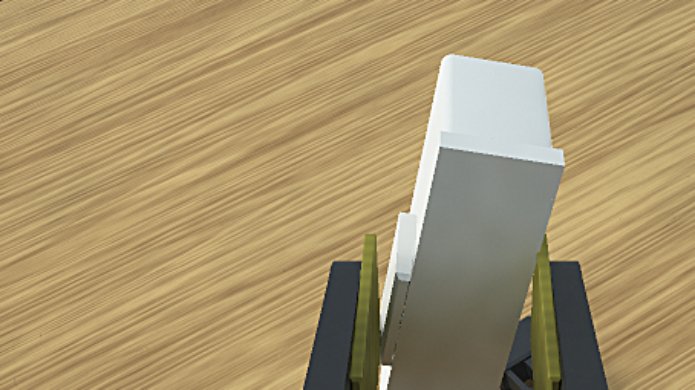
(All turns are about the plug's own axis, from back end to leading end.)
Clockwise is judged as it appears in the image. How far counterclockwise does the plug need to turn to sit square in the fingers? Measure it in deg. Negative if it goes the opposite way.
10.6
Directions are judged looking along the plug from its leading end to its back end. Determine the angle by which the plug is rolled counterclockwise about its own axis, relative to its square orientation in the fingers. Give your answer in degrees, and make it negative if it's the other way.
10.6
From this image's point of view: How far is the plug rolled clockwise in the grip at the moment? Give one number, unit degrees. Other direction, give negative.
10.6
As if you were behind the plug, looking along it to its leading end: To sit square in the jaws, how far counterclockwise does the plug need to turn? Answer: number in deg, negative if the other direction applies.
10.6
